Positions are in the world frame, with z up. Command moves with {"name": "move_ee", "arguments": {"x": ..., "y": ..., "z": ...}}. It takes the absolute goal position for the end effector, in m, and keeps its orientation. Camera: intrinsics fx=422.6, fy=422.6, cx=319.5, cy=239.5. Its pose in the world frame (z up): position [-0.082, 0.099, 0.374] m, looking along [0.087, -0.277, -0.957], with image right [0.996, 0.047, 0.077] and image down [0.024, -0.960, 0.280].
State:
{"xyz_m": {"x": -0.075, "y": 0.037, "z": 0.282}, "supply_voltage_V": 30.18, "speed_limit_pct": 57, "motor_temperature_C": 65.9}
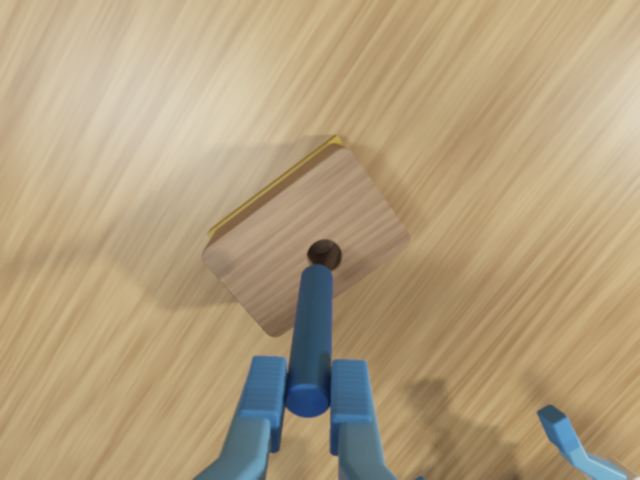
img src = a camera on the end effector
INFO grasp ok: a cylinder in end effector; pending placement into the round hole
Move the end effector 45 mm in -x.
{"name": "move_ee", "arguments": {"x": -0.120, "y": 0.037, "z": 0.282}}
